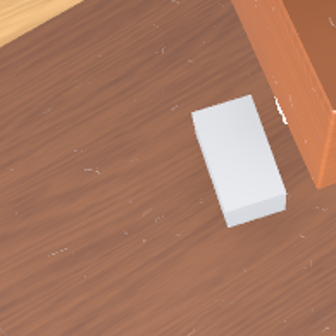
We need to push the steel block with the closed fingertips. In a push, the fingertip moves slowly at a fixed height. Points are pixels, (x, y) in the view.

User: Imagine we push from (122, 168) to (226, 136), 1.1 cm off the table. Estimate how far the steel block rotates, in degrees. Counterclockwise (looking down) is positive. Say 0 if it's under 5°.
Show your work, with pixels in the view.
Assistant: In the view, it goes mostly right.
The center of mass is at (239, 162).
The push's line passes above the center of mass.
Pushing right, above the center of mass, turns it clockwise.
Answer: -27
